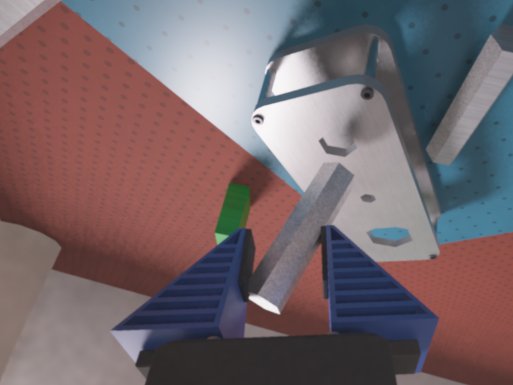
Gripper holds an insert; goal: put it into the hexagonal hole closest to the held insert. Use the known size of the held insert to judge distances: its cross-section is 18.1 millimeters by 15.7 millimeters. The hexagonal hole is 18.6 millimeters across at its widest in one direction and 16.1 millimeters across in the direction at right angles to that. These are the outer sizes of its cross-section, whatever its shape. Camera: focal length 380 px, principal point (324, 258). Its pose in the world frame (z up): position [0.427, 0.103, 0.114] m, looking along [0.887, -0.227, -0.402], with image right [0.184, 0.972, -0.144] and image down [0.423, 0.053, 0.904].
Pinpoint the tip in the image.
(338, 174)

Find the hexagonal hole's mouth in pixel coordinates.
(337, 144)

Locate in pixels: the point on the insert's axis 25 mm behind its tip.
(313, 216)

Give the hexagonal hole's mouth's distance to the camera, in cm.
18.5 cm

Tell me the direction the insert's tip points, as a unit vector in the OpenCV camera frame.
[0.46, -0.81, 0.35]

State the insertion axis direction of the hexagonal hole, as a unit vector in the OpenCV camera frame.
[0.14, -0.90, 0.40]

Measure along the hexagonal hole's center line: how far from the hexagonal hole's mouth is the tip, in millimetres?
14.0 mm

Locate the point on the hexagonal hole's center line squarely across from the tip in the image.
(333, 168)

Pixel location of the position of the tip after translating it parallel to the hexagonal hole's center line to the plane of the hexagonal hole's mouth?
(342, 151)

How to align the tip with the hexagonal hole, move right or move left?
left

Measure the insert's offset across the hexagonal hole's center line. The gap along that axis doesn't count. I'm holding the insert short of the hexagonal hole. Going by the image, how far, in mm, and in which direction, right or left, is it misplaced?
2.7 mm, right

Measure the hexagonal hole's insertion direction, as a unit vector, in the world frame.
[0.00, 0.00, -1.00]

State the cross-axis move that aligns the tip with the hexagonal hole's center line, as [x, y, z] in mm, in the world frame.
[-4.6, -1.6, 0.0]

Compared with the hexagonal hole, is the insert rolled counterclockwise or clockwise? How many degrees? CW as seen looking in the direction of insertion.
23° clockwise

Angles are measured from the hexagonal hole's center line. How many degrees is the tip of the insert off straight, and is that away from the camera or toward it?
2°, toward the camera

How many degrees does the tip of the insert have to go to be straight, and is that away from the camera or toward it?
2°, away from the camera

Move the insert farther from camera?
No

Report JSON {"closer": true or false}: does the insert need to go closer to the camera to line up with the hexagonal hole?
{"closer": true}

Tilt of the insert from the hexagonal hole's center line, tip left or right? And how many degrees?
19° right

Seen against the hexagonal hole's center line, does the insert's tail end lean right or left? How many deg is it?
19° left
